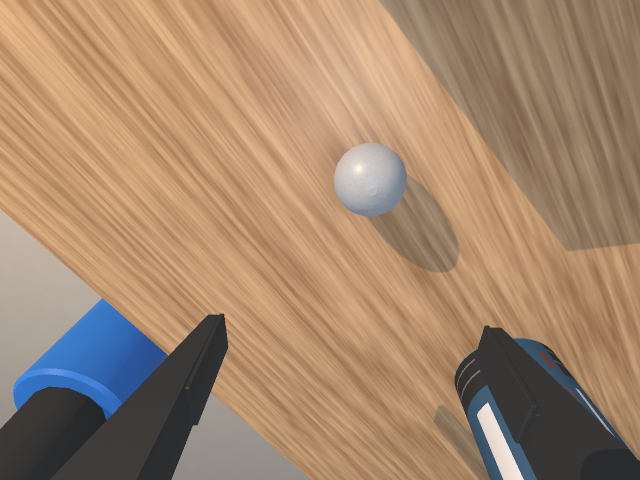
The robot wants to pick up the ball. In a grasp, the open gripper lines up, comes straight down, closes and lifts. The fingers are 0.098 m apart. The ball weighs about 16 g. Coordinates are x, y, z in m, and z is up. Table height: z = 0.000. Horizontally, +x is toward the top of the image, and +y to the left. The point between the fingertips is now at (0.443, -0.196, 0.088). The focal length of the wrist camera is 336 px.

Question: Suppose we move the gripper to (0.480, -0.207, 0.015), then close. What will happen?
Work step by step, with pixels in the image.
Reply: Open fingertips: (278, 183) and (463, 189)
Their height above the table: 0.015 m
Way in: clear.
The fingers overlap it by 0.022 m from their tips.
Width at the pads: 0.036 m
Once gripped, the pads press on it head-on.
Weight: about 16 g
Center of mass: (369, 180), 0.005 m horizontally from the middle of where it's gripped
The pads can hold that.
Answer: It's held firmly, and lifts cleanly.
